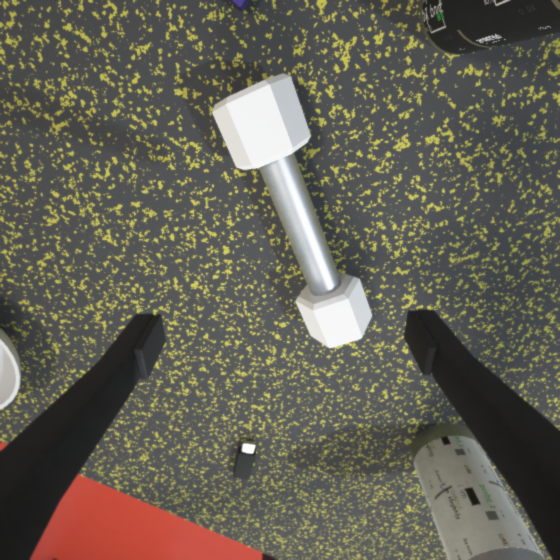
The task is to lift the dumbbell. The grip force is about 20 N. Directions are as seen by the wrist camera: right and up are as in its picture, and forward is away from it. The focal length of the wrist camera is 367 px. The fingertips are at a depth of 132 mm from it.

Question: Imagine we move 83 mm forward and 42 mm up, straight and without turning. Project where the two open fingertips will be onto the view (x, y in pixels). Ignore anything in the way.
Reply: [209, 238] and [356, 235]

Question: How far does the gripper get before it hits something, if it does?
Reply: All the way
